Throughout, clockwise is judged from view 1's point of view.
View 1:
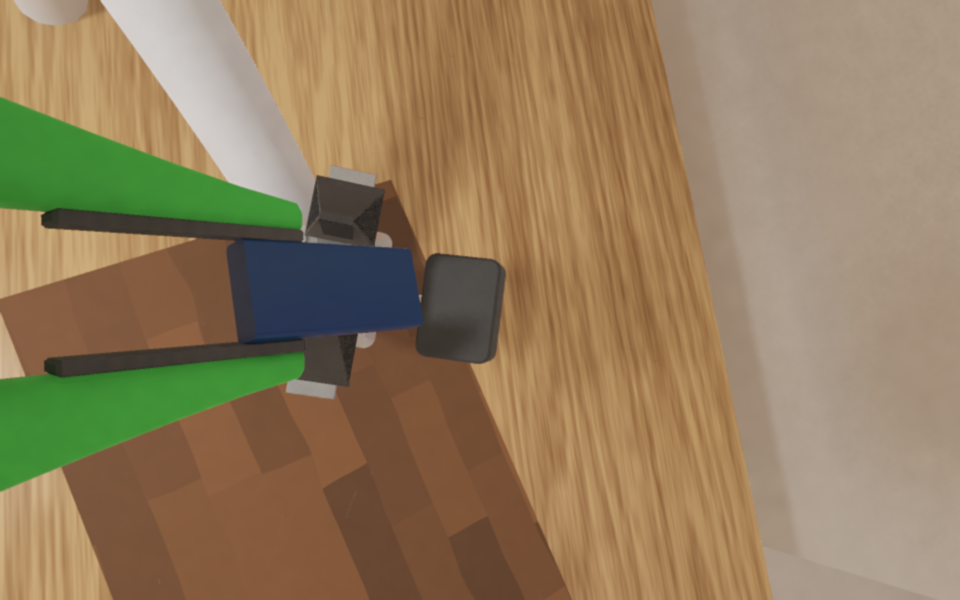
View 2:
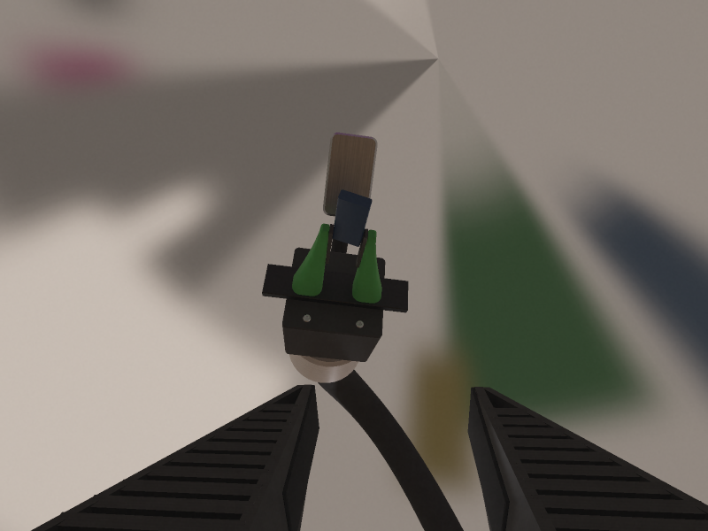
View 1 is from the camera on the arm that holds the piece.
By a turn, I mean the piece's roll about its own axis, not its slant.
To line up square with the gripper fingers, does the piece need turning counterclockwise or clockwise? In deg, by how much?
clockwise, 13.0°
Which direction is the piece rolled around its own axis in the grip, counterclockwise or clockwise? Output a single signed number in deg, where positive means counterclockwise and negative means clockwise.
13.0
